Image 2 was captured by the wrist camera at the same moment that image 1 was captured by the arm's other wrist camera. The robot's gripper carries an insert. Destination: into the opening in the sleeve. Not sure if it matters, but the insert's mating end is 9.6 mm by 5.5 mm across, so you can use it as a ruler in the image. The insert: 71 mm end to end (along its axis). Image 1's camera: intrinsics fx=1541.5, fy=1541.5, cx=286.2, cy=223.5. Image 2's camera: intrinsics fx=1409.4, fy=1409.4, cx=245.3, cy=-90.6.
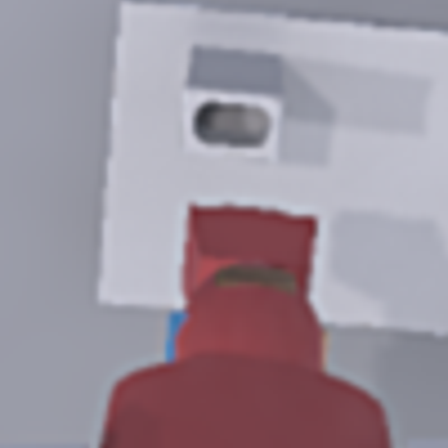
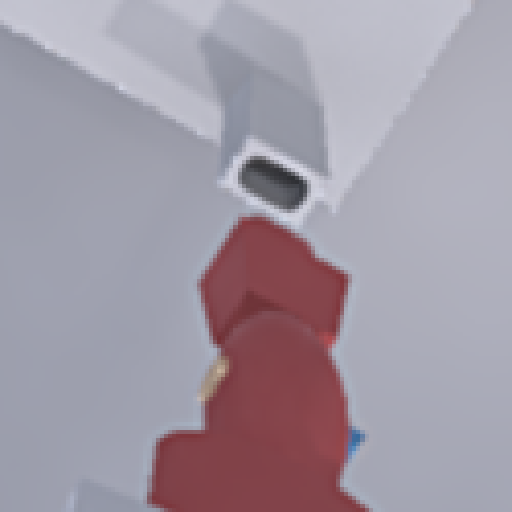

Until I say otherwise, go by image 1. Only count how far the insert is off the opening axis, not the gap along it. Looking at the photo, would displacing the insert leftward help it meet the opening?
Yes
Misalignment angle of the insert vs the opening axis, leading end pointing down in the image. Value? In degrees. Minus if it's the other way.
0
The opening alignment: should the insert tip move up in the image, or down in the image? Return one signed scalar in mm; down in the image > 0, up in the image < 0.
-4.7
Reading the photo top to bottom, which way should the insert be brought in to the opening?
Toward the top
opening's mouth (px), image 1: (231, 125)
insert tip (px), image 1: (249, 228)
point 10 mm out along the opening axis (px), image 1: (231, 145)
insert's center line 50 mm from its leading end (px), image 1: (248, 425)
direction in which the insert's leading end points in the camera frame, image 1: [-0.02, -0.32, 0.95]
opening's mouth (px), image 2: (273, 183)
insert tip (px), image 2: (273, 245)
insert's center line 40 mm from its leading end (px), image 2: (276, 456)
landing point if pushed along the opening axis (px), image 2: (273, 147)
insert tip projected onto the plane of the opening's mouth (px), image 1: (249, 160)
